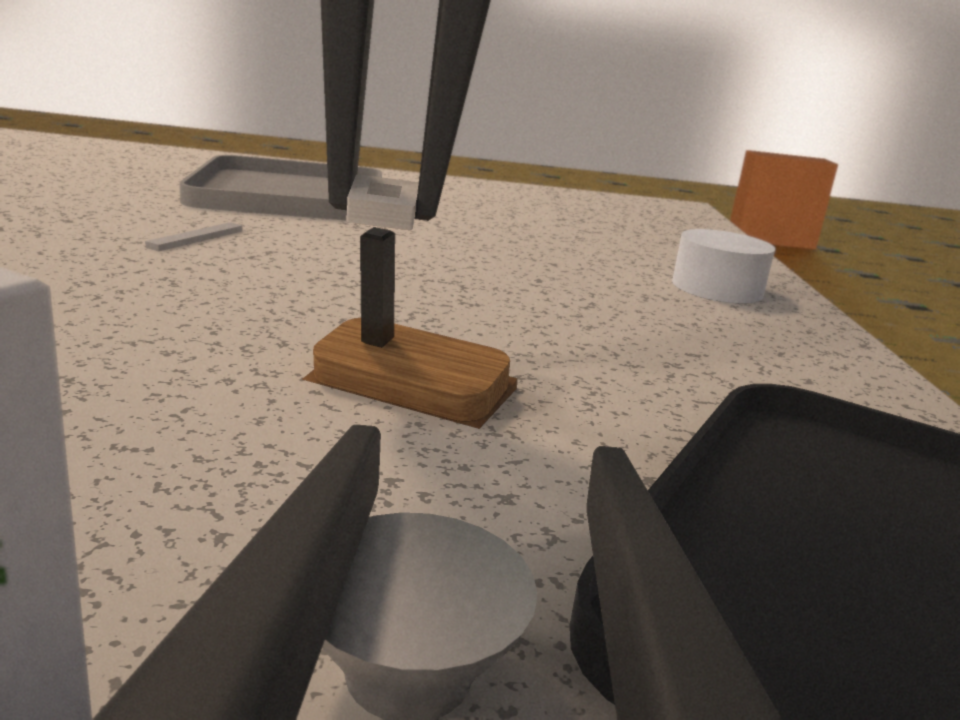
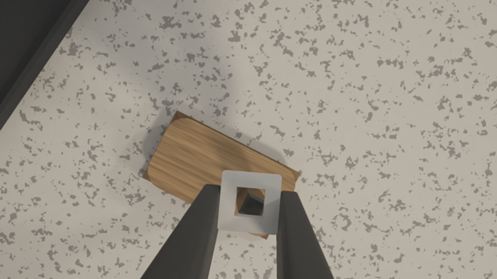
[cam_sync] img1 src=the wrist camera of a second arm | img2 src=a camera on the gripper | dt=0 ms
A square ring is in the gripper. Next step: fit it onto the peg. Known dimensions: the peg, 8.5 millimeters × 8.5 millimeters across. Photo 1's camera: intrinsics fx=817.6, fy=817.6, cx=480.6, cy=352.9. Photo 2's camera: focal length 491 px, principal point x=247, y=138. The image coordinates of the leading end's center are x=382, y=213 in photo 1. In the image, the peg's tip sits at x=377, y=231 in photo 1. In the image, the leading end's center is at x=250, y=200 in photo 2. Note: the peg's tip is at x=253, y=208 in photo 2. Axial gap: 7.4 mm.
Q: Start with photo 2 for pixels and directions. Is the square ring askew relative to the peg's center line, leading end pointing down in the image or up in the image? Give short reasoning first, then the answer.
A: Leading end at x=250, y=200
10 mm back along its center line: x=249, y=202
If it were straight, that would be at x=251, y=205
The difference has a component of 2.1 px up in the image
At about 2.93 px/mm, that's 2.1 / 2.93 = 0.7 mm
Its rear end leans asin(0.7 / 10) = 4° that way, so its leading end points down in the image
So: down

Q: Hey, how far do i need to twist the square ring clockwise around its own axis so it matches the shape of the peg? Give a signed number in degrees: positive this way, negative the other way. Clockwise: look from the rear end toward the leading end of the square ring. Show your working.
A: Across its leading end, its midline runs from x=221, y=198 to x=278, y=203
Matched to the peg, that would run from x=224, y=187 to x=275, y=213
So it's rolled about 22° counterclockwise
So: 22

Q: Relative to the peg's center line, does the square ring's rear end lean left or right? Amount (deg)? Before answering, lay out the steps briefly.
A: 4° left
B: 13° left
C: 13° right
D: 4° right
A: Leading end at x=250, y=200
10 mm back along its center line: x=249, y=202
If it were straight, that would be at x=251, y=205
The difference has a component of 2.1 px left
At about 2.94 px/mm, that's 2.1 / 2.94 = 0.7 mm
Its rear end leans asin(0.7 / 10) = 4° that way, so its leading end points right
So: A

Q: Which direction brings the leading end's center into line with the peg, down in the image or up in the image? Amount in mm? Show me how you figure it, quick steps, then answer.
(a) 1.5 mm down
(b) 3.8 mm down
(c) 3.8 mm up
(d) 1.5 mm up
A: Leading end at x=250, y=200, peg at x=253, y=208
Gap along the axis ≈ 7.4 mm
Pushed straight on, it lands at x=248, y=198
Its miss has a component of 10.1 px up in the image
Scale that way ≈ 2.65 px/mm
Offset = 10.1 / 2.65 = 3.8 mm
So: b

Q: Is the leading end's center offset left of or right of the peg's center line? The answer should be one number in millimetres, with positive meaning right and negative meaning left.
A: -1.7

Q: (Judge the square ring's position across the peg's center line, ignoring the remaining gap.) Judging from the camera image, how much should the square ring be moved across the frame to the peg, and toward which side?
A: 1.7 mm toward the right

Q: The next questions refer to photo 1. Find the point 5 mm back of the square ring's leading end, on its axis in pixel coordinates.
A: x=384, y=199

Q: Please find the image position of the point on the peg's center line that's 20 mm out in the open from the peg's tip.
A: x=377, y=171

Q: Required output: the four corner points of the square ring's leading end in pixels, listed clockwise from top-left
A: x=355, y=197, x=417, y=205, x=412, y=231, x=345, y=222

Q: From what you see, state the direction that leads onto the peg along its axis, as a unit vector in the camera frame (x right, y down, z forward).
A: [-0.06, 0.88, 0.48]

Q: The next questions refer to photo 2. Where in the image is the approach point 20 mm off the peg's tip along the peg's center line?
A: x=257, y=217

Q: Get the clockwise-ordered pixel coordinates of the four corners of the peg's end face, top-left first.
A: x=249, y=196, x=265, y=204, x=257, y=219, x=242, y=211

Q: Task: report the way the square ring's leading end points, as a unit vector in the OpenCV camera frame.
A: [0.02, 0.06, 1.00]

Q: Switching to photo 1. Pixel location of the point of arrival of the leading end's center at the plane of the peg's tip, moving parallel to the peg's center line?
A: x=382, y=235

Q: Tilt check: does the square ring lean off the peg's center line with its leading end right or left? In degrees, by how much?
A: left, 4°

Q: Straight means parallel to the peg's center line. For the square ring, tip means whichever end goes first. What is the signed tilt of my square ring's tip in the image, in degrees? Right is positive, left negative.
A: -4°
